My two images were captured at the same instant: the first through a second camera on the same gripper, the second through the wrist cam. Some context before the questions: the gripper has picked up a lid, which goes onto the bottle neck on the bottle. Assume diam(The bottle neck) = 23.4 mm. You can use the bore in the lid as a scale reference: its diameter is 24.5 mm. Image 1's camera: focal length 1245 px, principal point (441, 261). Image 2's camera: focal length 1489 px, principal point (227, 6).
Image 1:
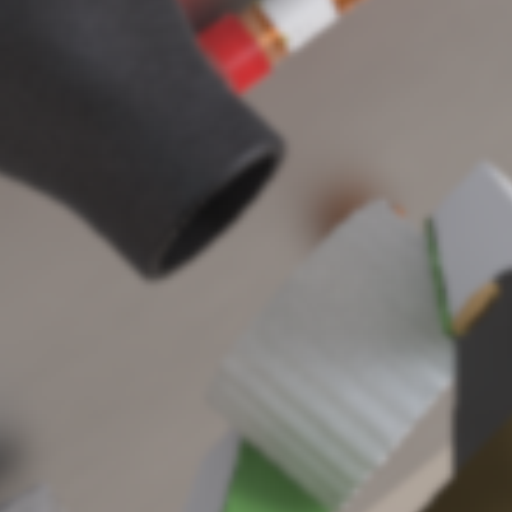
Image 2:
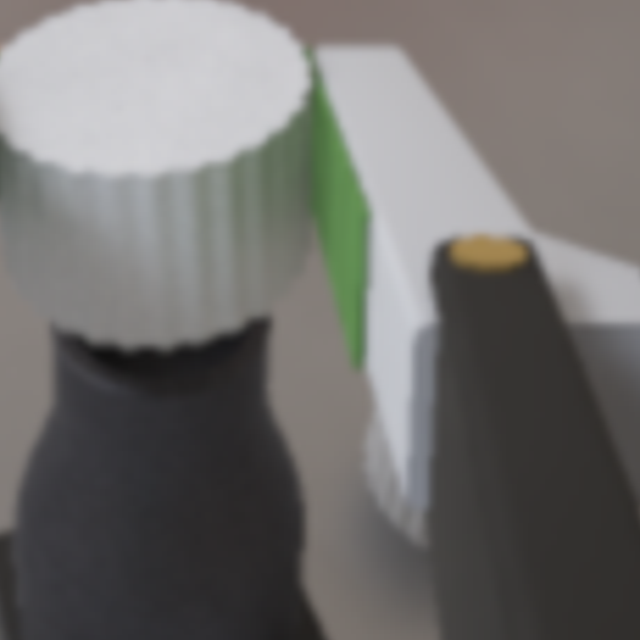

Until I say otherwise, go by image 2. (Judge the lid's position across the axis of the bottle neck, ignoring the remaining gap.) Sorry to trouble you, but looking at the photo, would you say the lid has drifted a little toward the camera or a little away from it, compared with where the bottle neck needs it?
toward
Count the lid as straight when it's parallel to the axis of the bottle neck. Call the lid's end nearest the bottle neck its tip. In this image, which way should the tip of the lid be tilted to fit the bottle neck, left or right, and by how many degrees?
Left, 4 degrees
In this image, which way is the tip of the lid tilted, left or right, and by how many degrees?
Right, 4 degrees
